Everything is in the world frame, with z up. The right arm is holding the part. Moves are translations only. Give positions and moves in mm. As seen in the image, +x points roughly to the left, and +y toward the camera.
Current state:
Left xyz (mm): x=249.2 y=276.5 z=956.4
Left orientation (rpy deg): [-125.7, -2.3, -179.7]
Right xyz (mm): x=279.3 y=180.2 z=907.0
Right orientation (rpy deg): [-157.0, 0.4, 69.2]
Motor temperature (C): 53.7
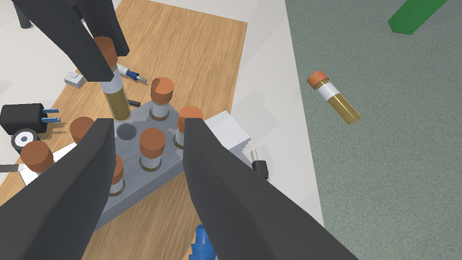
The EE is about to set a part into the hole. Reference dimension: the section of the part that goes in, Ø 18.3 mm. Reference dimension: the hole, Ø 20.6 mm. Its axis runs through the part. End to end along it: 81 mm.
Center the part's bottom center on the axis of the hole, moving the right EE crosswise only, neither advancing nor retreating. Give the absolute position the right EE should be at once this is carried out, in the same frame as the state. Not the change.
x=276.0 y=183.0 z=907.0
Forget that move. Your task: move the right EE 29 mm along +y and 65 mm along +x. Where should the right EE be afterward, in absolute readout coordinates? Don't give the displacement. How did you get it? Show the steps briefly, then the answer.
Now at x=279.3 y=180.2 z=907.0
Move by x=65.0 y=29.0 z=0.0
x: 279.3 + 65.0 = 344.3
y: 180.2 + 29.0 = 209.2
z: 907.0 + 0.0 = 907.0
=> x=344.3 y=209.2 z=907.0
